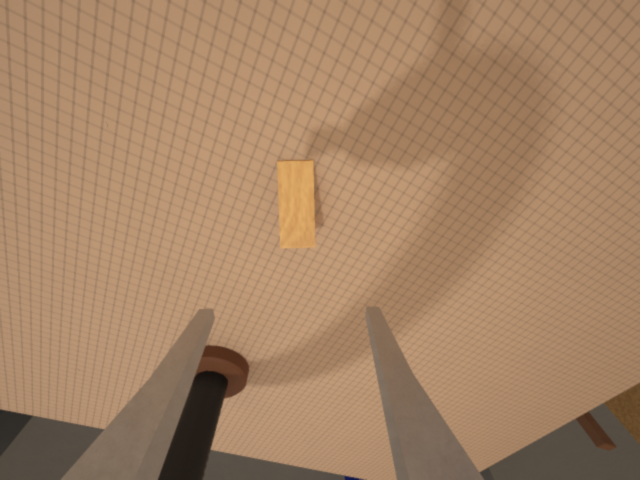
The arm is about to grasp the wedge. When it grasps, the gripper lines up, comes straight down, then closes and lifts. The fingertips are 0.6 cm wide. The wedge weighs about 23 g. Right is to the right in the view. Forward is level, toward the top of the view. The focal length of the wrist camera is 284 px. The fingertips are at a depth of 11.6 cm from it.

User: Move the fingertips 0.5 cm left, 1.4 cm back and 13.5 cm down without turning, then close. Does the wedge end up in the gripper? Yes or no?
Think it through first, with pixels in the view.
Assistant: Open fingertips: (258, 205) and (332, 205)
Their height above the table: 2.3 cm
Way in: clear.
Between the pads: nothing. They close 0.4 cm short of it.
Answer: No
